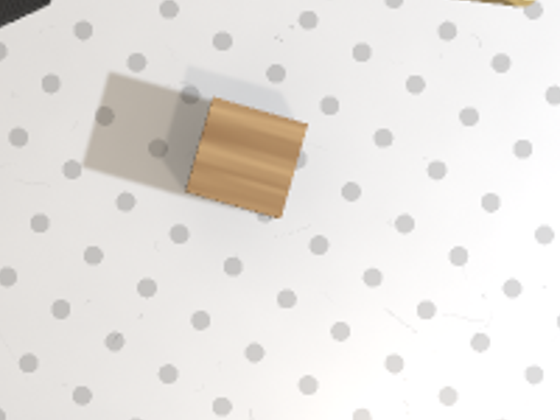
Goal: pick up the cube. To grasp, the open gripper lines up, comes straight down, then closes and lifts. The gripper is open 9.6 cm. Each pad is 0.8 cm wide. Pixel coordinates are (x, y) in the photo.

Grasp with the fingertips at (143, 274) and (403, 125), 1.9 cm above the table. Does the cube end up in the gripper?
No.
